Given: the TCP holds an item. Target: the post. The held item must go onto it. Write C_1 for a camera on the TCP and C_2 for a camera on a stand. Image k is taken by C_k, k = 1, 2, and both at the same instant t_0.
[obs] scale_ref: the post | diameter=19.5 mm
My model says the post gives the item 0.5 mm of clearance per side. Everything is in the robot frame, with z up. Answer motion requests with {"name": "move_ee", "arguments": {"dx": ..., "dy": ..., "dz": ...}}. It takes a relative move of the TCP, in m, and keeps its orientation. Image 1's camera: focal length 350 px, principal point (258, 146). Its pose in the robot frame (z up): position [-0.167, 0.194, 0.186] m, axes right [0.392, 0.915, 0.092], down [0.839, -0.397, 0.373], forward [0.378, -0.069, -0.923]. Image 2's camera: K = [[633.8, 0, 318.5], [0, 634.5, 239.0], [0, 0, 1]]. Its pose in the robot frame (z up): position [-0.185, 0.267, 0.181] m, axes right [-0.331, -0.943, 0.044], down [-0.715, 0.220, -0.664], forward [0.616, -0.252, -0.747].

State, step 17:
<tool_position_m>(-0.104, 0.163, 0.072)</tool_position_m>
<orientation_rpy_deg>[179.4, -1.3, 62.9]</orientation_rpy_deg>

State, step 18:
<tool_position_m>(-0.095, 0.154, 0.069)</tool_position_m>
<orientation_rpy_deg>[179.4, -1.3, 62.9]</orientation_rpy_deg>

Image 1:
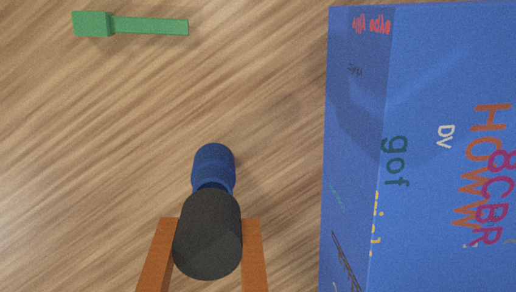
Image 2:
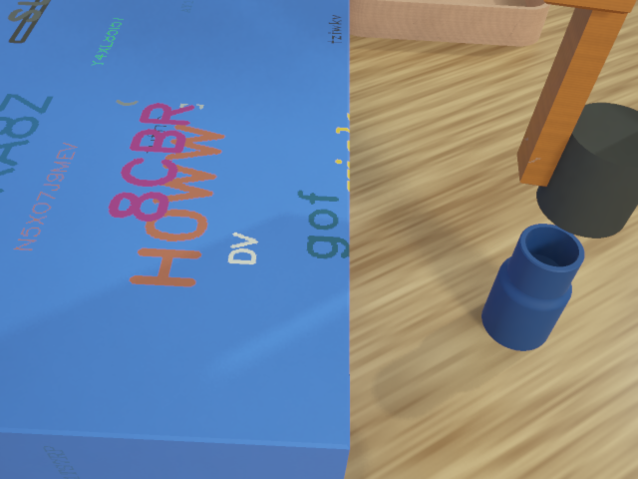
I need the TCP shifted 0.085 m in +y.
{"name": "move_ee", "arguments": {"dx": 0.000, "dy": 0.085, "dz": 0.000}}

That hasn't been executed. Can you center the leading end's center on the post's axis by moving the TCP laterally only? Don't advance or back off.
{"name": "move_ee", "arguments": {"dx": 0.005, "dy": -0.002, "dz": 0.000}}

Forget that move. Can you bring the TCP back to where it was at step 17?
{"name": "move_ee", "arguments": {"dx": -0.009, "dy": 0.009, "dz": 0.003}}
